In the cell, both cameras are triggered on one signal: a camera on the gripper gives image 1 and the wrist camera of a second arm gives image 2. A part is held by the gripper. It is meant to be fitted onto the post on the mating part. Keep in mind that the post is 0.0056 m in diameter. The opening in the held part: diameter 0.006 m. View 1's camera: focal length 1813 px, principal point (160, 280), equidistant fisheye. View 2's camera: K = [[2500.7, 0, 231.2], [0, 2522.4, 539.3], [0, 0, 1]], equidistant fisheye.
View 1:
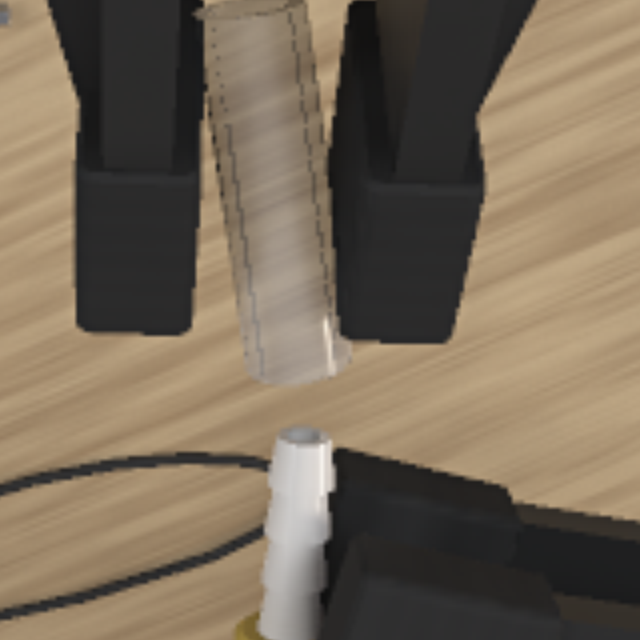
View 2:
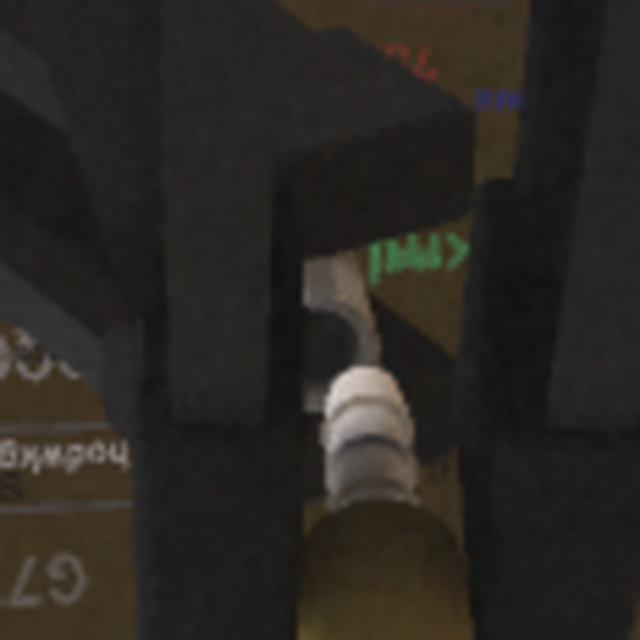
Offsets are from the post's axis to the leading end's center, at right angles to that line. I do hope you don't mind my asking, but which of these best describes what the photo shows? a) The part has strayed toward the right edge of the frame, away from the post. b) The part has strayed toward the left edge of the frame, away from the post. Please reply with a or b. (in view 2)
b
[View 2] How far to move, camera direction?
0.8 mm toward the camera.
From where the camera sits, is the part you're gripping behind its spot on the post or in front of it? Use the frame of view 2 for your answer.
Behind
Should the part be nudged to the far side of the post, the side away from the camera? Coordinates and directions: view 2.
No
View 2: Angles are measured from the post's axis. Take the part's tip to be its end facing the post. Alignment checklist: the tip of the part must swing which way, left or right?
left
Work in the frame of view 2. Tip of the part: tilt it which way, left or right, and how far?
3° to the left
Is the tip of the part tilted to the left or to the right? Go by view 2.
The tip is tilted to the right.
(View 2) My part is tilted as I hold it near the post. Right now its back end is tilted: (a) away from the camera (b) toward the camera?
a
